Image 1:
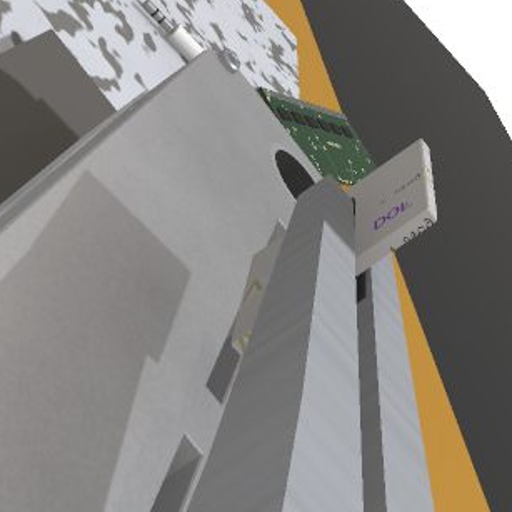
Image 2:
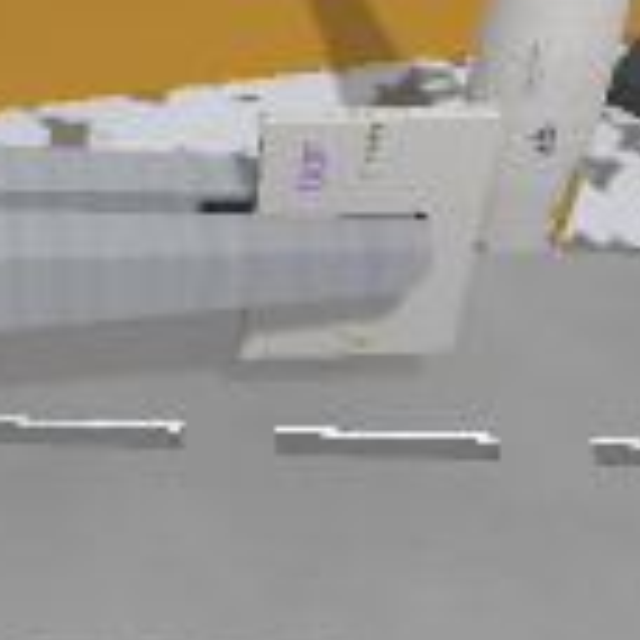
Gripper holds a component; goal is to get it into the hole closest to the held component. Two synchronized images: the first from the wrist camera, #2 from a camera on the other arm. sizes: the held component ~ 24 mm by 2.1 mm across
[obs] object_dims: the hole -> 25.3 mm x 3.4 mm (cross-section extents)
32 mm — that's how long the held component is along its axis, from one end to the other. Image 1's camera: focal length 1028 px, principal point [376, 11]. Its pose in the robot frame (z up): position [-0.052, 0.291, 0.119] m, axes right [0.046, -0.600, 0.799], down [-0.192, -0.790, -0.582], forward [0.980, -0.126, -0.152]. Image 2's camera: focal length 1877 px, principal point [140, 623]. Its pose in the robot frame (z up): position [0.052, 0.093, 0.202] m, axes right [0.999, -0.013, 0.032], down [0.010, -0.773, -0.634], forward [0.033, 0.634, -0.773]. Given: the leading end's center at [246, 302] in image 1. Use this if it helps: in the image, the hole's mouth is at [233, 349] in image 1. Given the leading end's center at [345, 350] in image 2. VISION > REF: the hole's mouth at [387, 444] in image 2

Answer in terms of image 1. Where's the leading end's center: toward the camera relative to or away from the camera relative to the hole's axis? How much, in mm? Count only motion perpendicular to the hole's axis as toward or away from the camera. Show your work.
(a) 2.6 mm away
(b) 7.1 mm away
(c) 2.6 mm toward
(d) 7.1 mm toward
Image 1: leading end at [246, 302], hole at [233, 349]
Image 2: leading end at [345, 350], hole at [387, 444]
Let g be the gap along the axis, d the offset away from image 1's camera, and s the offset downward in image 1
s ≈ -4.5 mm
In image 1 it looks 4.8 mm out along the axis: 0.9 g + 0.43 d + 0.01 s = 4.8
In image 2 it looks -6.7 mm across the axis (right is positive): 1.0 d - 0.08 s = -6.7
Solving: g = 8.8 mm, d = -7.1 mm
Answer: d

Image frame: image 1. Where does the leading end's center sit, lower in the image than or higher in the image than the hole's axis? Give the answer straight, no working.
Higher

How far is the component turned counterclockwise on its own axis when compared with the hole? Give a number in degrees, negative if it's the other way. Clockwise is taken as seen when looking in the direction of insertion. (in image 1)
6
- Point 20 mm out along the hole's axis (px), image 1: [340, 276]
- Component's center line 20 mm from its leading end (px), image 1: [359, 224]
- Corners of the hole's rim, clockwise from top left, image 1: [242, 302], [255, 318], [222, 404], [206, 385]
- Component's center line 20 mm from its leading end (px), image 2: [367, 207]
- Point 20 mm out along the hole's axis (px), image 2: [412, 312]
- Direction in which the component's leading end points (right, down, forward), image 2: [-0.03, 0.63, 0.77]
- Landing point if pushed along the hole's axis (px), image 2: [336, 405]
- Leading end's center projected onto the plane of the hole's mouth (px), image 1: [198, 335]

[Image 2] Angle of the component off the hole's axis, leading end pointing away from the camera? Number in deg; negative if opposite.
0
